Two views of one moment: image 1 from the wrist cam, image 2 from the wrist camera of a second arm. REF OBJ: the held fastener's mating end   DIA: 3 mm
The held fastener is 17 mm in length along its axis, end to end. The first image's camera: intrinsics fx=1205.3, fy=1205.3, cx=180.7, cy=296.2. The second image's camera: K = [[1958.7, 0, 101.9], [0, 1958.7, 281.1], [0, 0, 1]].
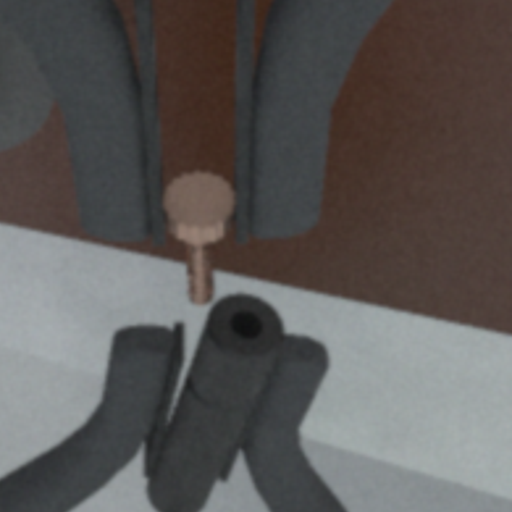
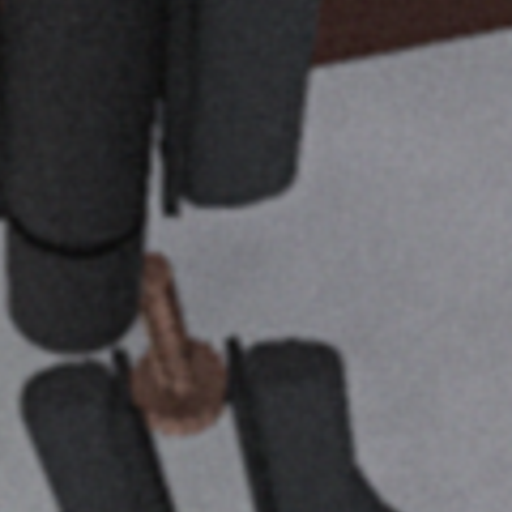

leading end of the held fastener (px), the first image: (201,295)
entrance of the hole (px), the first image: (246,324)
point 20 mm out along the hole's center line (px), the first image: (292,214)
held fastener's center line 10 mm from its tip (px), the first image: (200,240)
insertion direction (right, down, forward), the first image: [-0.17, 0.54, 0.82]
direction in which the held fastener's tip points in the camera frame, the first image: [0.03, 0.56, 0.83]
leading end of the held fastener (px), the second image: (149,268)
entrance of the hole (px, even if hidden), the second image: (73,303)
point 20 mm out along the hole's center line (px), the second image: (68,456)
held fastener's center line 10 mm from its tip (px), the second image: (170,347)
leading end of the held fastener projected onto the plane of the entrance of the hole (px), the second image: (149,264)
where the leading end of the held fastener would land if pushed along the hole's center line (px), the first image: (200,297)
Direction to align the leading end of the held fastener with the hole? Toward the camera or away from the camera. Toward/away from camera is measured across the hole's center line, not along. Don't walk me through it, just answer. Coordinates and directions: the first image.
toward
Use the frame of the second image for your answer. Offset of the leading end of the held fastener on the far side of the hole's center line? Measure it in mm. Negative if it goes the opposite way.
3
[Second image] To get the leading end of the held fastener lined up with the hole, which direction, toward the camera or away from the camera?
toward
